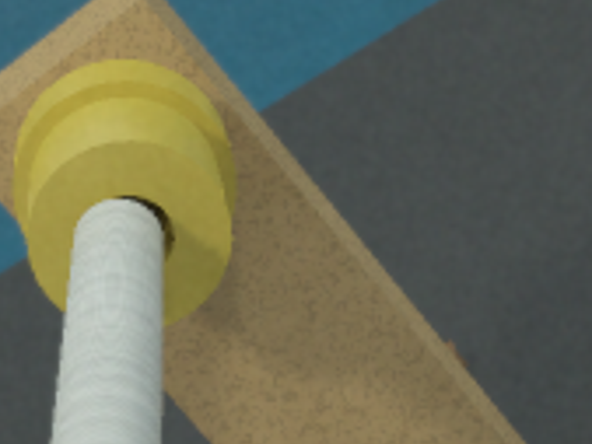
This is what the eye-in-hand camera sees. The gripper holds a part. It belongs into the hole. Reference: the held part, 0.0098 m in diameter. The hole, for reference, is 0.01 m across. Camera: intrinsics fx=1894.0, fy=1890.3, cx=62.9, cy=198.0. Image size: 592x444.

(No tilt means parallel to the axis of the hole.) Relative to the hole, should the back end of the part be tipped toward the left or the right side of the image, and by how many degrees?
Toward the right side, 3 degrees
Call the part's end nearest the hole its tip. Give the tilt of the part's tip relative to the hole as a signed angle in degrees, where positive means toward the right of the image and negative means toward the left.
+3°
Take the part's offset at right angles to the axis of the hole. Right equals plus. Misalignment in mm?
-1.2 mm
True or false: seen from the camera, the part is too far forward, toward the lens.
True
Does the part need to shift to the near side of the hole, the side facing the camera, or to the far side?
far
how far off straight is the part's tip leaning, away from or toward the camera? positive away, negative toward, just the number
-4°
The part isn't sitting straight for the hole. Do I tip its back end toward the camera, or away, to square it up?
Toward
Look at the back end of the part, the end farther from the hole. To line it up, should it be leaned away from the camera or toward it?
Toward it
